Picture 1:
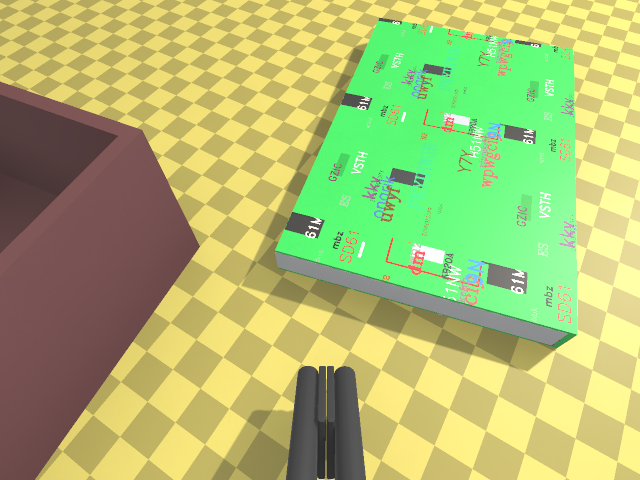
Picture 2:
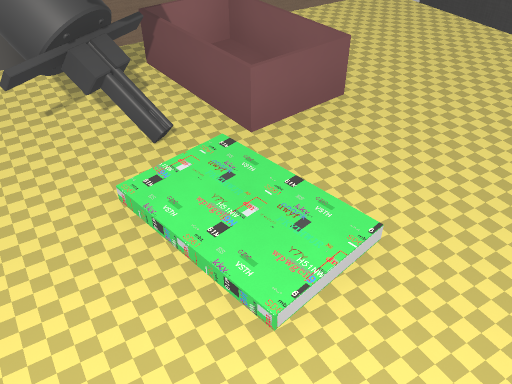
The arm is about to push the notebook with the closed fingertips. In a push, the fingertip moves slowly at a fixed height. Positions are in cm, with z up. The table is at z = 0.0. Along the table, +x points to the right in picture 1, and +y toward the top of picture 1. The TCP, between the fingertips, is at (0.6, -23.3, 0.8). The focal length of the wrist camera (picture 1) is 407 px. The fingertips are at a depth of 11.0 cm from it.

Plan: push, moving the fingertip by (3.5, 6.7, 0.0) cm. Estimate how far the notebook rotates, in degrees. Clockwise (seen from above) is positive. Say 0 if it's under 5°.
0

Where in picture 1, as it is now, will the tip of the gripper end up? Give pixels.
(421, 196)

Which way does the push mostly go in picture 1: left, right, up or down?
up

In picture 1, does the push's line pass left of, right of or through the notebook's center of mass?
Through it

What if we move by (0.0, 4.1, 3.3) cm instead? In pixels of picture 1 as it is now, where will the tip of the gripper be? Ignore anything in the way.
(325, 196)
